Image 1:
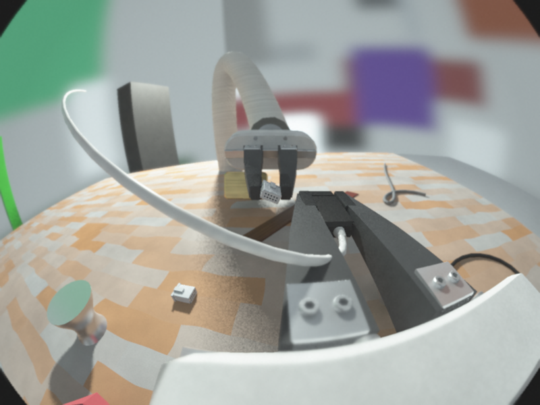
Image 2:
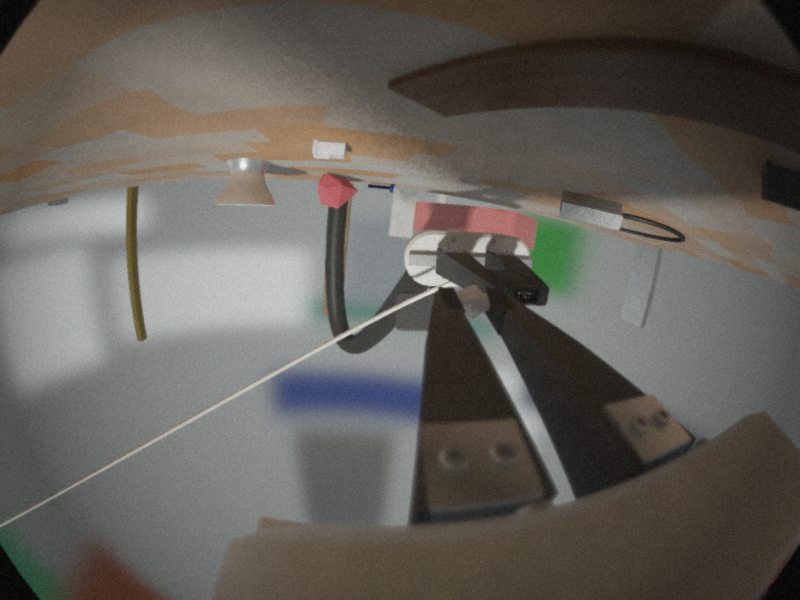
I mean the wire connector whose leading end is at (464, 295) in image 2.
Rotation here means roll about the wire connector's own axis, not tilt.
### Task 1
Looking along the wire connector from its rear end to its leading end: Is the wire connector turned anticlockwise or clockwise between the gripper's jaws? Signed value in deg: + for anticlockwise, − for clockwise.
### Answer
23
